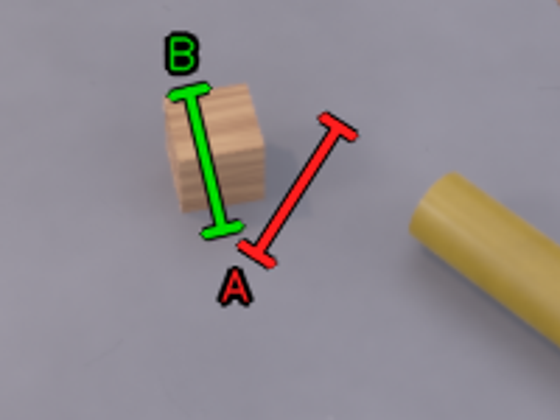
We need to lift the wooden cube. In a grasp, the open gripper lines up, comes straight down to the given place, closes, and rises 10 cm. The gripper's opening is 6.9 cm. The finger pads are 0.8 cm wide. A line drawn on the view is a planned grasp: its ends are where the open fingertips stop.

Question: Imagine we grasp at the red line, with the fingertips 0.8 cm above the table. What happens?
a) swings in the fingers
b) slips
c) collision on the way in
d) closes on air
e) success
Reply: d
